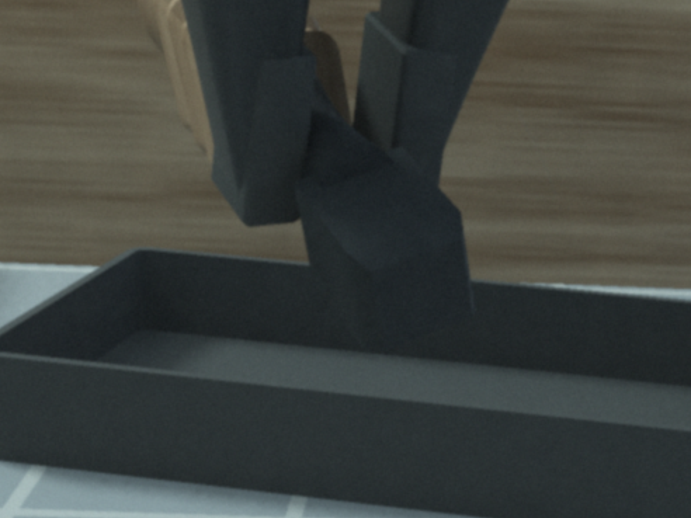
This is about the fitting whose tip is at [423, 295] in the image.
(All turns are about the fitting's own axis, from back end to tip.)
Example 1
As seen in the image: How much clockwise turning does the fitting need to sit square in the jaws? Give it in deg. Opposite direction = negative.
15
